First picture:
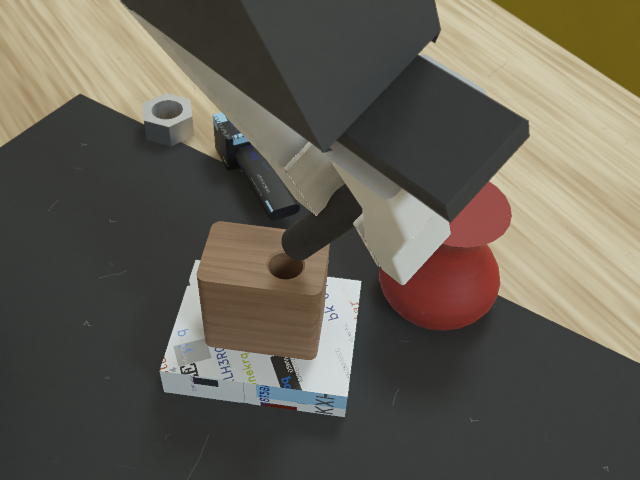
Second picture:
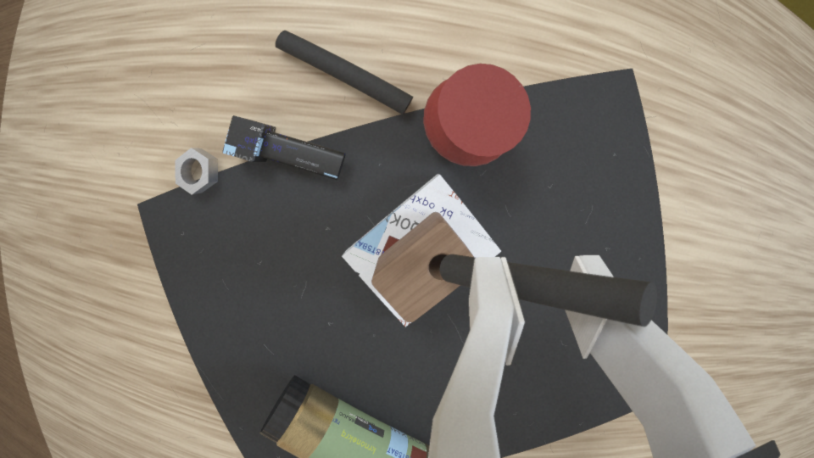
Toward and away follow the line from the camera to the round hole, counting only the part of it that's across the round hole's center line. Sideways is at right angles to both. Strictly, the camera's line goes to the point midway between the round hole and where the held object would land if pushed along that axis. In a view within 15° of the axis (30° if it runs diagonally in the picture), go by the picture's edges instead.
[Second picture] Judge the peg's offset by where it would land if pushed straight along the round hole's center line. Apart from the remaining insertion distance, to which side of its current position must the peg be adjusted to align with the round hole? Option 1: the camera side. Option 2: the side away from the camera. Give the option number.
2

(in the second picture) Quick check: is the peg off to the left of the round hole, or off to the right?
It's off to the right.

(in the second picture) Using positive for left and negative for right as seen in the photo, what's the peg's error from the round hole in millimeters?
-3.7 mm

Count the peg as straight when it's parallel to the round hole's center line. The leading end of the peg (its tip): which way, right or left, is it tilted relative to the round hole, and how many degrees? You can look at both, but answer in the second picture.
Left, 32°

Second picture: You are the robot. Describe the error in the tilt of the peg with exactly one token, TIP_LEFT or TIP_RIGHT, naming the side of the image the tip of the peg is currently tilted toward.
TIP_LEFT

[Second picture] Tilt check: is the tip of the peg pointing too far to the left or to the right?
left
